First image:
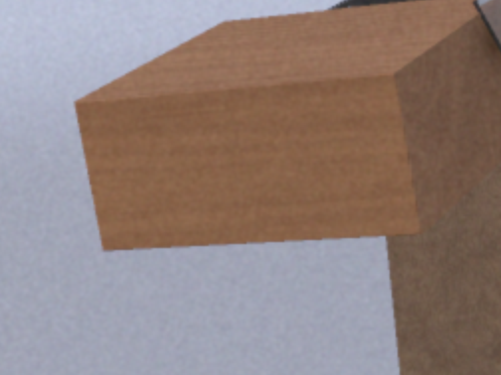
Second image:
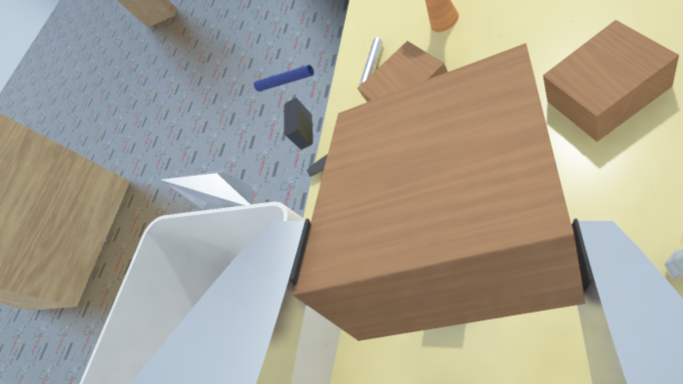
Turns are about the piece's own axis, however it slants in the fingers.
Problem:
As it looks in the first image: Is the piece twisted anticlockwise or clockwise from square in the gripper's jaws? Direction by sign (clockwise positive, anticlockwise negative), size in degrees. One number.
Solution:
21
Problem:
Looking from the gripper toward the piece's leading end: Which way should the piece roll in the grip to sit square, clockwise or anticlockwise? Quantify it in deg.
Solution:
Clockwise, 21 degrees
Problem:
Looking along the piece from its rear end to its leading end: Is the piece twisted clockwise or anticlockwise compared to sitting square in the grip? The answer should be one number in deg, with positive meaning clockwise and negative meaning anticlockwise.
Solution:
-21
